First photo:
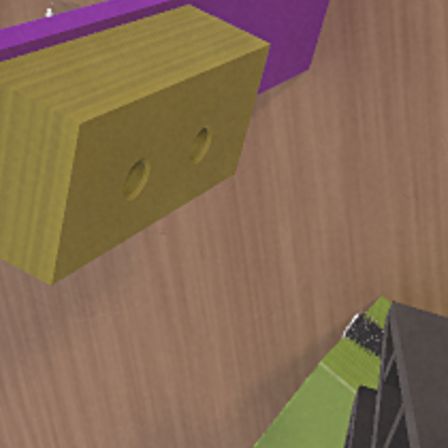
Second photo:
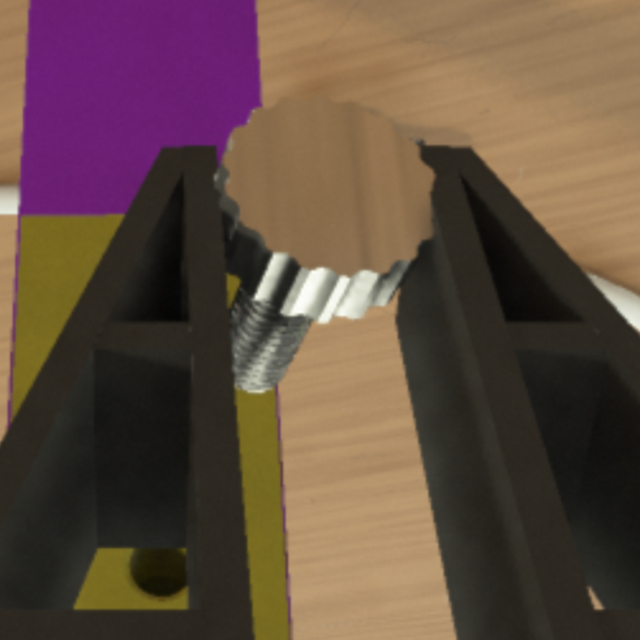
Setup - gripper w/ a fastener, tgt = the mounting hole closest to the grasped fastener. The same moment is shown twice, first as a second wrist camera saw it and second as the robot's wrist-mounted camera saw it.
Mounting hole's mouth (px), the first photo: (136, 179)
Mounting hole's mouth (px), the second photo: (161, 562)
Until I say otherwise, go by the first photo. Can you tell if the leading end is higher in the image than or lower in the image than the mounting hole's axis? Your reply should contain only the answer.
Lower
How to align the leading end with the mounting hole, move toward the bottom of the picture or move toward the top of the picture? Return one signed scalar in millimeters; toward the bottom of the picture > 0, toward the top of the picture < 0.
-5
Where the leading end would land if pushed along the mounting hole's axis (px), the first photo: (131, 211)
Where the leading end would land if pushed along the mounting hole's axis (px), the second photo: (225, 556)
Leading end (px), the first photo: (351, 322)
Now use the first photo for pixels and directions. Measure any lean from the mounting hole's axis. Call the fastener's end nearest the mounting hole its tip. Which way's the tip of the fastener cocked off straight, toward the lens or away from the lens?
Toward
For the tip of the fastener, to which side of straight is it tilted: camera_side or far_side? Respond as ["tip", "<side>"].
["tip", "camera_side"]
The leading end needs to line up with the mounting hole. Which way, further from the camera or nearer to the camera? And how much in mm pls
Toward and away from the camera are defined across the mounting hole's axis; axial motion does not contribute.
Nearer, 4 mm
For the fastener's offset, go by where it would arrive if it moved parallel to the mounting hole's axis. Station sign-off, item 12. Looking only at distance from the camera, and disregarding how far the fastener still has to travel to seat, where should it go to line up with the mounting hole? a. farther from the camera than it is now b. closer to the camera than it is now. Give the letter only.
b
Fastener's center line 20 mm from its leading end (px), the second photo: (319, 209)
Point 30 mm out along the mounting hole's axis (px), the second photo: (166, 430)
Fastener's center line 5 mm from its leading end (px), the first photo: (376, 340)
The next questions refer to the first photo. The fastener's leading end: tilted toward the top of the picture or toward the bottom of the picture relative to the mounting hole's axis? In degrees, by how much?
Up, 8°
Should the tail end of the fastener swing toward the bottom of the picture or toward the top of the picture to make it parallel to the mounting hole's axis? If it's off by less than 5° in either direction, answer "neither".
Up
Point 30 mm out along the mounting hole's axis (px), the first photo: (298, 261)
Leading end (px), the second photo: (249, 358)
